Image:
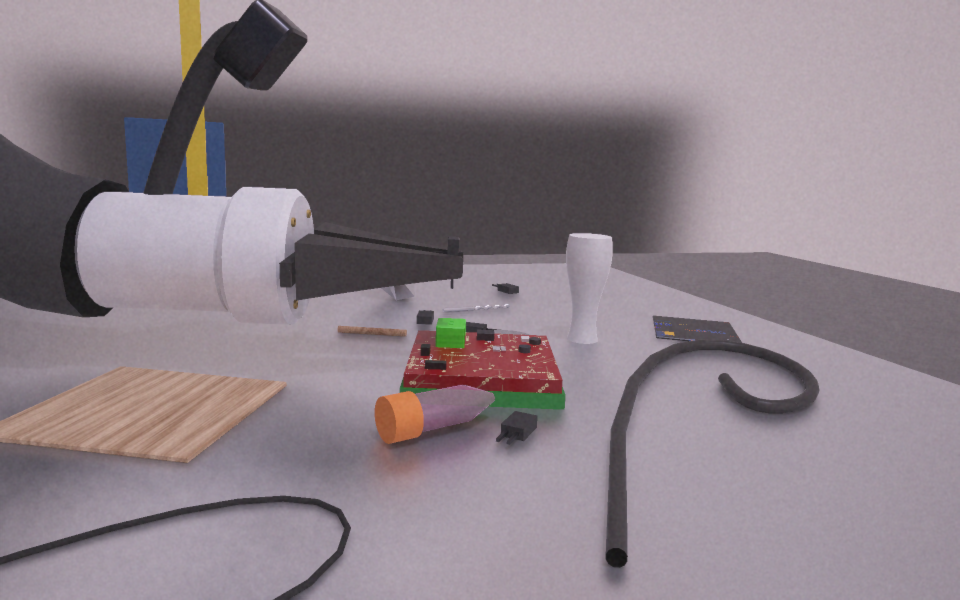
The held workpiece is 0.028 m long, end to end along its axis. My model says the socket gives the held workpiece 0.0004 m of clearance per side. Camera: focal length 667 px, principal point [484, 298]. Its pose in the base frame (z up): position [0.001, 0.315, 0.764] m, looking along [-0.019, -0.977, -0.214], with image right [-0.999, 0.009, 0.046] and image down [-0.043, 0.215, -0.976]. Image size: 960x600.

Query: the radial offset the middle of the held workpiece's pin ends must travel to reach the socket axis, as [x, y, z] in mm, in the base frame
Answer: [-0.3, -1.6, 0.0]
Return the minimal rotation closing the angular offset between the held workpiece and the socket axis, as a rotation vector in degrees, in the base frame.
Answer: [0, 0, 0]
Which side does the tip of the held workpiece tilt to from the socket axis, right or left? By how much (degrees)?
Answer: 0°
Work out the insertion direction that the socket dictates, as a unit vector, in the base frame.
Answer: [0.00, 0.00, -1.00]
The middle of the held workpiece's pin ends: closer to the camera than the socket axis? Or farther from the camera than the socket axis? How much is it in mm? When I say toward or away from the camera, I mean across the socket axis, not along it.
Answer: Can't tell exactly from this view: somewhere between 4 mm closer and 6 mm farther. I'd look again from closer, or from another side.
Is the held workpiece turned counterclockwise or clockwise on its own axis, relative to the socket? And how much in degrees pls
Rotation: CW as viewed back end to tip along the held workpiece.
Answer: Can't tell exactly from this view: somewhere between 24° clockwise and 17° counterclockwise. I'd look again from closer, or from another side.
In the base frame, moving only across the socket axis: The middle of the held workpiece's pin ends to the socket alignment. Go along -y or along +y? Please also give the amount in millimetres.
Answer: Can't tell exactly from this view: probably between 8 mm -y and 2 mm +y. I'd look again from closer, or from another side.
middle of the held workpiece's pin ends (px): [451, 287]
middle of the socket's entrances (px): [451, 322]
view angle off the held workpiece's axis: 78°
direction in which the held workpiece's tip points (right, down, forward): [-0.05, 0.98, 0.21]
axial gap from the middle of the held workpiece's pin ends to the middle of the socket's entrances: 21 mm
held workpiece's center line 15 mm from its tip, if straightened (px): [452, 261]
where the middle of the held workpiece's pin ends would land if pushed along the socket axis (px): [450, 323]
